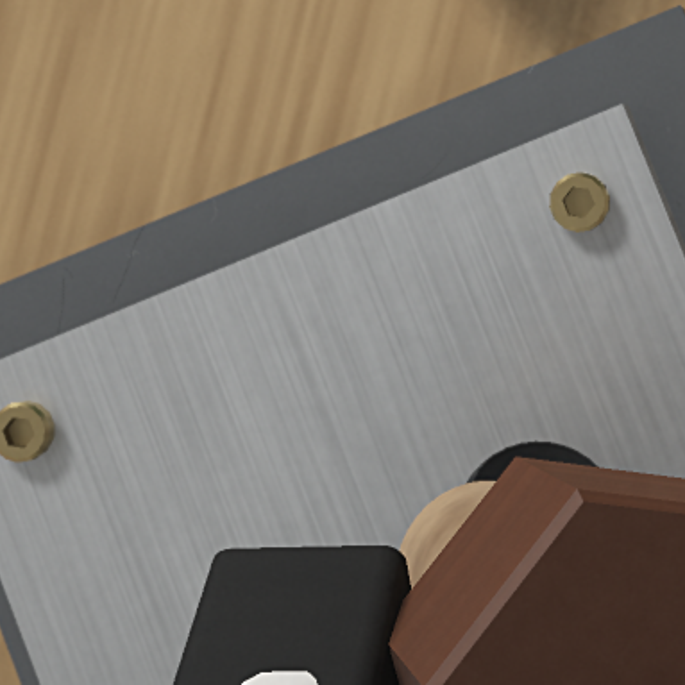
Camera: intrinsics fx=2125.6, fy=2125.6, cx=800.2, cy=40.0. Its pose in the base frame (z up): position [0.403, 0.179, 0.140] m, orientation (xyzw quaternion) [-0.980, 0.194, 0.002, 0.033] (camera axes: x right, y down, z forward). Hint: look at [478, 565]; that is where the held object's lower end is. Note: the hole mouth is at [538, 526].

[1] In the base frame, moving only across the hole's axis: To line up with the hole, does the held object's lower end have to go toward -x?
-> no
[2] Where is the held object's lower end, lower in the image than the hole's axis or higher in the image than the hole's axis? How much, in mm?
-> 1 mm lower
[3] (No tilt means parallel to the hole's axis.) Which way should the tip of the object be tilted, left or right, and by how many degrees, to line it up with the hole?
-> Right, 20.9 degrees
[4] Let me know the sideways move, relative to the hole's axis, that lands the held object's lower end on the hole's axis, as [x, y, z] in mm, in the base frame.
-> [2.3, -0.3, 0.0]
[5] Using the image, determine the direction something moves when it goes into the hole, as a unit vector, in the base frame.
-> [0.00, 0.00, -1.00]
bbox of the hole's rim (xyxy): [453, 441, 622, 612]
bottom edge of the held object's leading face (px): [478, 630]
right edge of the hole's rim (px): [622, 526]
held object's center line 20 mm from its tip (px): [548, 621]
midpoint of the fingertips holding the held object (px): [631, 588]
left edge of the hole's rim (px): [453, 526]
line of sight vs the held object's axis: 14.9°
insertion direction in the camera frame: [0.02, 0.06, 1.00]
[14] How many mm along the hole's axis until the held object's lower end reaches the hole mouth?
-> Unclear from nearly end-on: probably 3 to 20 mm. A look from the side would help.
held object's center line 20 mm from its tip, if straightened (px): [420, 629]
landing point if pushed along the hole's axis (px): [507, 534]
